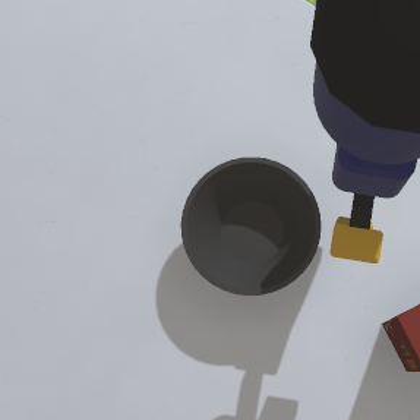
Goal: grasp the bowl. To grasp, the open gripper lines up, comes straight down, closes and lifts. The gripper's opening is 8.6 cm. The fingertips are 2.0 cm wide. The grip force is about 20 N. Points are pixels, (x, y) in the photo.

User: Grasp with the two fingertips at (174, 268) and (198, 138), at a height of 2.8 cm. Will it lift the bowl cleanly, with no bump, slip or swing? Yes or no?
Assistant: No
